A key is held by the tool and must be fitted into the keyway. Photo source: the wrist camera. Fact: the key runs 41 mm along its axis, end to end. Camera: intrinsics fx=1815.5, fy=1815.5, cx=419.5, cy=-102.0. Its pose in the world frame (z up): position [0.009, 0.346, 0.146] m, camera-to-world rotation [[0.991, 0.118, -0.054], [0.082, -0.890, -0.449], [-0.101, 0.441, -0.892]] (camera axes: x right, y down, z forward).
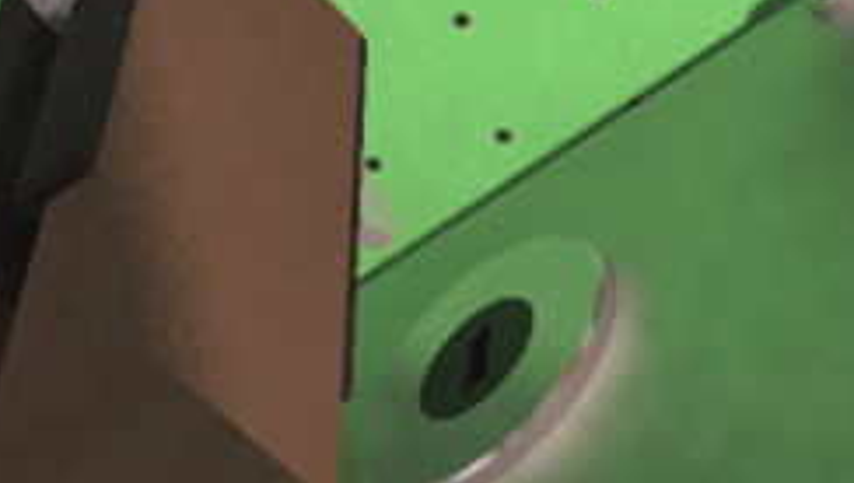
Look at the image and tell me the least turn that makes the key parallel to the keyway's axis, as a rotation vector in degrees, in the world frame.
[5, 6, -3]
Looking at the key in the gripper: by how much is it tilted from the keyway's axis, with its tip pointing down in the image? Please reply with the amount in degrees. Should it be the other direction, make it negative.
1
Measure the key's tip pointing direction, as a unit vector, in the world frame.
[0.75, -0.65, 0.14]
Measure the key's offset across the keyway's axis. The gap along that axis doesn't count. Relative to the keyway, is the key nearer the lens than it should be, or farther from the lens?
Nearer
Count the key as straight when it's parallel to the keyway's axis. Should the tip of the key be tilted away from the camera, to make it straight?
Yes
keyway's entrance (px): (476, 357)
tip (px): (388, 237)
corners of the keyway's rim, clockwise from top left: (467, 336), (491, 321), (485, 378), (460, 394)
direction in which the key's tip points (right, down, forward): [0.68, 0.73, 0.13]
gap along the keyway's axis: 15.6 mm
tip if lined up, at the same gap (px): (348, 233)
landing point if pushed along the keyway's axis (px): (520, 366)
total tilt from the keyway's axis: 8°
